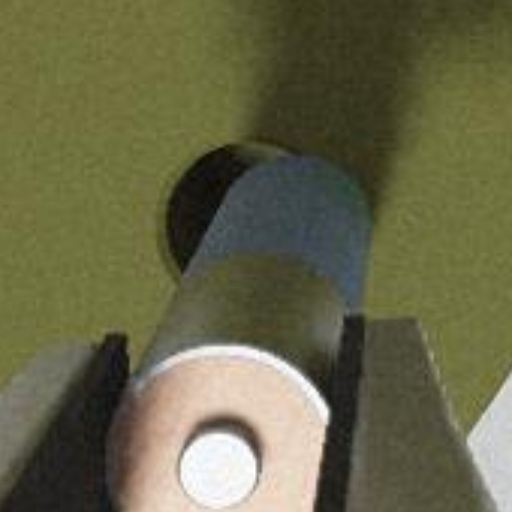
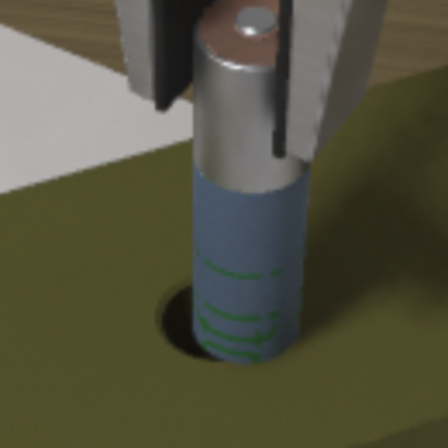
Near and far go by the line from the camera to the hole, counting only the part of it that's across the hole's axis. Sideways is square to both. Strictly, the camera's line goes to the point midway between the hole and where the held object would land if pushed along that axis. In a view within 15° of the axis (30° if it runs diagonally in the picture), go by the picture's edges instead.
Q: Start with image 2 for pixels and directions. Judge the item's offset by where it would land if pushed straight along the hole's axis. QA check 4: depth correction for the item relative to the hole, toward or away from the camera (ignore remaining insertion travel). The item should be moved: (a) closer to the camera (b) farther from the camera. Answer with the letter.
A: b
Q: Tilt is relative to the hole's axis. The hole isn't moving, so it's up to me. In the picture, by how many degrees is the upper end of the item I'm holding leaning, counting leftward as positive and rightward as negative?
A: -2°
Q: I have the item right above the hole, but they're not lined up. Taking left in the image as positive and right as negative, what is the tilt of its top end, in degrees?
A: -2°
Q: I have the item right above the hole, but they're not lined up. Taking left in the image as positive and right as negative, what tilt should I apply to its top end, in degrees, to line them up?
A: 2°
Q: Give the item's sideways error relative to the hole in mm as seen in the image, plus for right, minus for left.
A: +4 mm
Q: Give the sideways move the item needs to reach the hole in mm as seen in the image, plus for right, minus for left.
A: -4 mm
